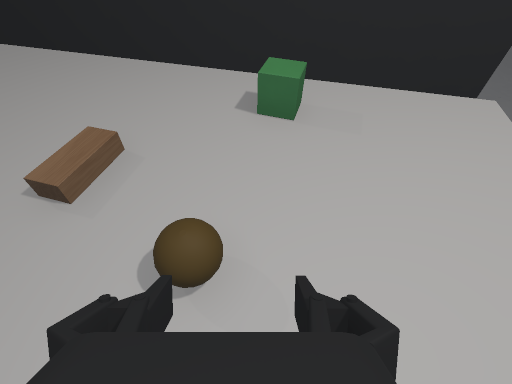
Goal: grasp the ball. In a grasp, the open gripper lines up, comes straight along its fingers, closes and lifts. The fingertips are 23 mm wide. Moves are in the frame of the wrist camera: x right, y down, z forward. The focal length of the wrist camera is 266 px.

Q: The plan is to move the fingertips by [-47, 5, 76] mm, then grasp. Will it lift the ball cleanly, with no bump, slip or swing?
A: Yes.

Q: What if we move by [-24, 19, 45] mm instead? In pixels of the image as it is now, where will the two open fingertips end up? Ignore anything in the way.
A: [158, 297] and [251, 297]
